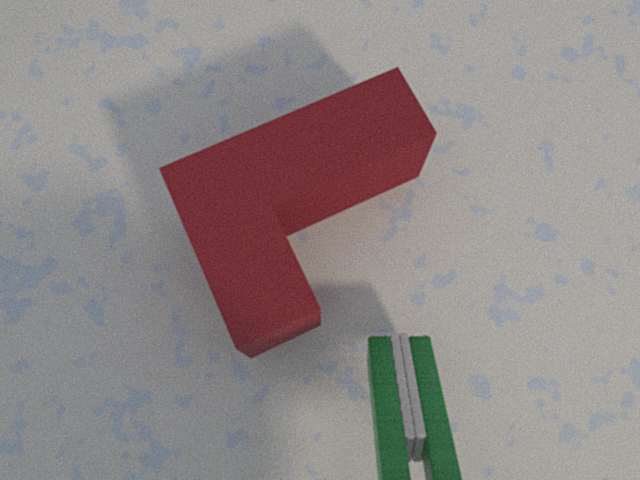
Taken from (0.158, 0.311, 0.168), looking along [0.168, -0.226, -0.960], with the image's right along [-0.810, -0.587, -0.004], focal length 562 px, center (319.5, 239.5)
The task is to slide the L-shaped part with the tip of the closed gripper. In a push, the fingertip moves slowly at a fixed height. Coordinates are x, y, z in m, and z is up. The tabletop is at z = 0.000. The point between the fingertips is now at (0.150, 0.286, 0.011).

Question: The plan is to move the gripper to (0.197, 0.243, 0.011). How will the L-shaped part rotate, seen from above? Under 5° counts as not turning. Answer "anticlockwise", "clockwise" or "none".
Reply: anticlockwise
